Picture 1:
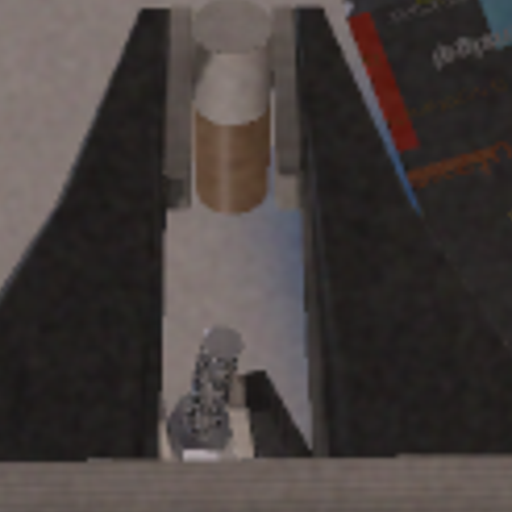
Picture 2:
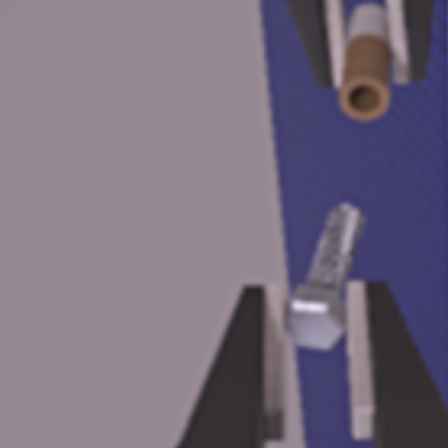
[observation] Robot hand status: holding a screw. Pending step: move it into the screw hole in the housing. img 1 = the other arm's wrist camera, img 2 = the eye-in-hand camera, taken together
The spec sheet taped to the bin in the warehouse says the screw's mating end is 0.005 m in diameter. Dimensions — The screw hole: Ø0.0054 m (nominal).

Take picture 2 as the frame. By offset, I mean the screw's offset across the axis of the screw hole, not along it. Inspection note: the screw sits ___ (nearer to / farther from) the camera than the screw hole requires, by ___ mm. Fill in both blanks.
Farther from, 1 mm
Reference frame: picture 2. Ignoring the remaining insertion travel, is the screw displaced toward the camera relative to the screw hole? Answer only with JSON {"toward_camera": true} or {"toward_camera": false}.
{"toward_camera": false}
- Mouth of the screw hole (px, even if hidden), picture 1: (232, 185)
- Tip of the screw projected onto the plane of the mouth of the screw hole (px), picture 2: (357, 103)
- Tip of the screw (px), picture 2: (347, 218)
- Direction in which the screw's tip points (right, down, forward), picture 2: [0.21, -0.65, 0.73]
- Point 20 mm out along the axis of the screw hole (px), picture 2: (358, 172)
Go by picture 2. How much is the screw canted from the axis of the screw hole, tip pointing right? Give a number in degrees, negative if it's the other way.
9
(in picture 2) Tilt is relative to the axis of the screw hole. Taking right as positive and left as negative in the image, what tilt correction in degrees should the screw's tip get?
-9°
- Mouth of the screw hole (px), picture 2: (364, 99)
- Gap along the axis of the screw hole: 30 mm
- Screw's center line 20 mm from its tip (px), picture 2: (315, 316)
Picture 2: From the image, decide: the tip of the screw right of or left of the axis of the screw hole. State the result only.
Left
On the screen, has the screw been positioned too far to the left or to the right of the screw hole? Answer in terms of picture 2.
It has been positioned too far to the left.
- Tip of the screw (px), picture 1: (223, 342)
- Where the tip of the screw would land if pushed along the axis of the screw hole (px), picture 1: (221, 180)
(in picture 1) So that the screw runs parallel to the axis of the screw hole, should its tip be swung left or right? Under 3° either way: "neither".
Left
